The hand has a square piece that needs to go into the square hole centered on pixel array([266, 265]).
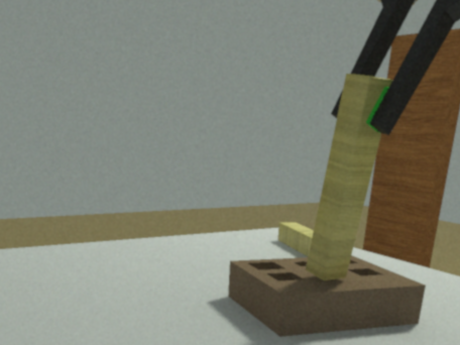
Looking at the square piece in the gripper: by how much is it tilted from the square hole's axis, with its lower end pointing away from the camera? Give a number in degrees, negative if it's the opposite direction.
+6
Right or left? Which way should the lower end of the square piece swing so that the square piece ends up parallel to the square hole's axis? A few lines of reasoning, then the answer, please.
Lower end at x=325, y=273
50 mm back along its center line: x=348, y=174
If it were straight, that would be at x=337, y=171
The difference has a component of 10.2 px right
At about 2.13 px/mm, that's 10.2 / 2.13 = 4.8 mm
Its top leans asin(4.8 / 50) = 6° that way, so its lower end points left
=> Right
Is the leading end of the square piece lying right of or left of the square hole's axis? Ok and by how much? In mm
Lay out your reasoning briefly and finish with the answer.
Lower end at x=325, y=273, square hole at x=266, y=265
Gap along the axis ≈ 2.9 mm
Pushed straight in, it lands at x=324, y=278
Its miss has a component of 59.3 px right
Scale that way ≈ 1.88 px/mm
Offset = 59.3 / 1.88 = 31.5 mm
=> Right, 31.5 mm
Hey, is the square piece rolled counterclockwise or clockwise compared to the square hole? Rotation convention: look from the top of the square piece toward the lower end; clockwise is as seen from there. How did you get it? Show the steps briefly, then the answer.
Across its lower end, its midline runs from x=313, y=274 to x=336, y=272
Matched to the square hole, that would run from x=312, y=273 to x=338, y=273
So it's rolled about 11° counterclockwise
=> Counterclockwise
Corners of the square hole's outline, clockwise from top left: x=247, y=263, x=273, y=261, x=286, y=268, x=258, y=270
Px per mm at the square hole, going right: 1.8
